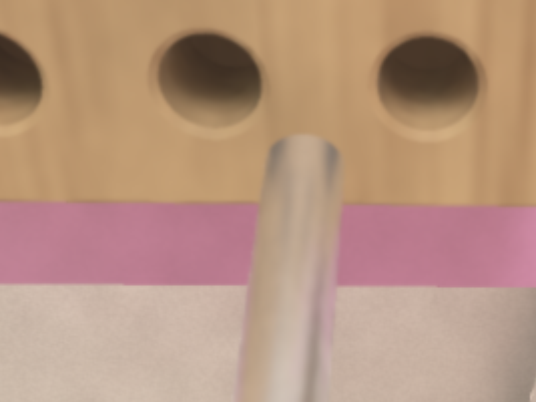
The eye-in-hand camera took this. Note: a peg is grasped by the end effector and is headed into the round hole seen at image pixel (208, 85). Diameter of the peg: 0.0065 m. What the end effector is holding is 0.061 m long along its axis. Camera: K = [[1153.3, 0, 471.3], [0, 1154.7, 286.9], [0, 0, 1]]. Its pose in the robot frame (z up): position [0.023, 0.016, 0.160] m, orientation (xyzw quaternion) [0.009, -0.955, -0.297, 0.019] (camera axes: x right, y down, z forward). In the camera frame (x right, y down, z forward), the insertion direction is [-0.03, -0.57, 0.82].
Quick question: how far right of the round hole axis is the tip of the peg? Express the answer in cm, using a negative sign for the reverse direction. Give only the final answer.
+0.92
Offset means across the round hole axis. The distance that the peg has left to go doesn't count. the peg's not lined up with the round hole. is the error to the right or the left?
to the right
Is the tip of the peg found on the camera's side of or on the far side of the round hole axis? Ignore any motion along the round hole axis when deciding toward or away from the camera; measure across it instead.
Far side
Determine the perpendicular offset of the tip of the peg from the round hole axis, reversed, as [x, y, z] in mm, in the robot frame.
[8.3, -4.1, 0.0]
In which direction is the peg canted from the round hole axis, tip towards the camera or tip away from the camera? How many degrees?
12° towards
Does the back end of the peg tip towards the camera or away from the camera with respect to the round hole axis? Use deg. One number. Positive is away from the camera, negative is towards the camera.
+12
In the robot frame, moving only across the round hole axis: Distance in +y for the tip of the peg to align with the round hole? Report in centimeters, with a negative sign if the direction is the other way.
-0.41
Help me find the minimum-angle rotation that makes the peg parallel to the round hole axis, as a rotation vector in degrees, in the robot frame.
[13, 0, 0]
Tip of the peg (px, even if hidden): [305, 159]
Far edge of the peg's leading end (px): [298, 180]
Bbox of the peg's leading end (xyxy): [275, 135, 335, 181]
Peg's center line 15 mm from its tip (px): [291, 293]
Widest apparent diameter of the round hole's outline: 108 px
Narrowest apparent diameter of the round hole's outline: 92 px
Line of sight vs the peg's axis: 41°
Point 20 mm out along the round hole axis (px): [163, 206]
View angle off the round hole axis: 27°
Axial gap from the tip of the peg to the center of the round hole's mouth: 0.52 cm
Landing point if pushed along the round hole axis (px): [311, 130]
